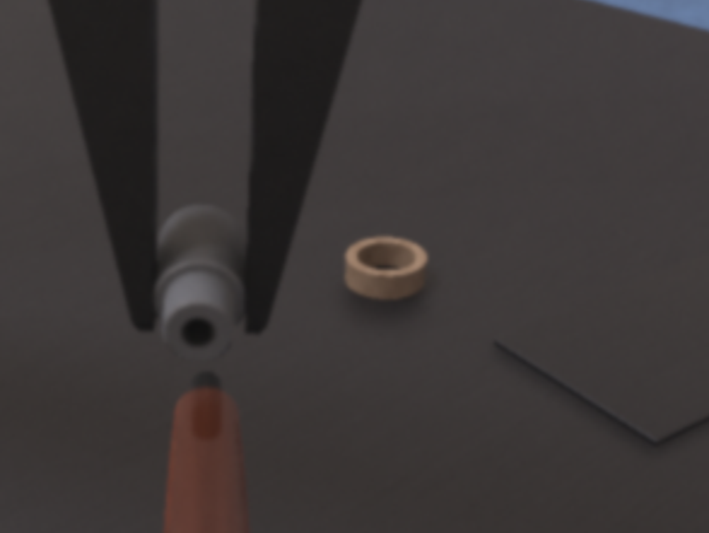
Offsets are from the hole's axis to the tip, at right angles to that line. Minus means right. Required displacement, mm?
1 mm

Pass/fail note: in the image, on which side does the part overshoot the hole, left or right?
Right

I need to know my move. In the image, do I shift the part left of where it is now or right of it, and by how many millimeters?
Left of it, 1 mm

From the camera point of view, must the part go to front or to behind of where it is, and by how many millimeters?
To front, 1 mm

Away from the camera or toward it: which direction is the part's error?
Away from the camera.

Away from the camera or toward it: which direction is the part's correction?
Toward the camera.
